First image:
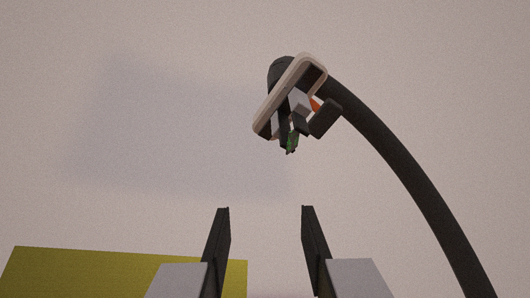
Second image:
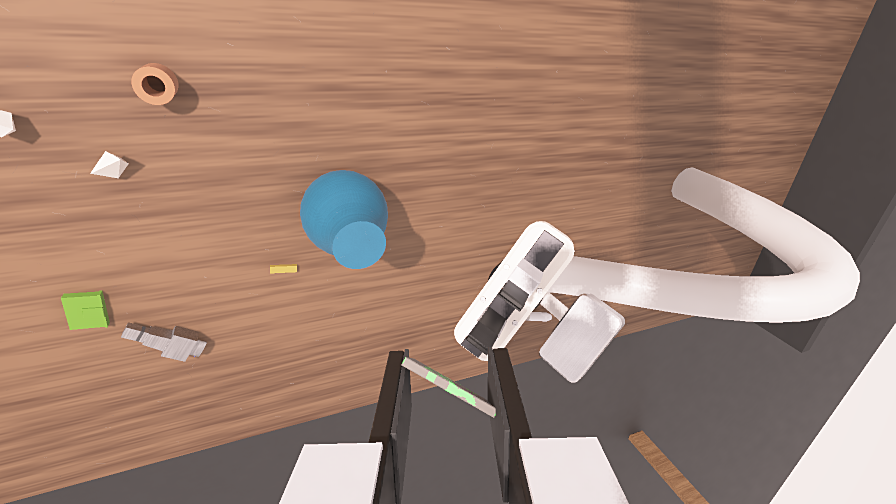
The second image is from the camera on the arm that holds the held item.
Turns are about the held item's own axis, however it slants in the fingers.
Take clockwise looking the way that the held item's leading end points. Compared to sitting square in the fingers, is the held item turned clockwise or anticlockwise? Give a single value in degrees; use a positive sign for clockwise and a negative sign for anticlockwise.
29.9
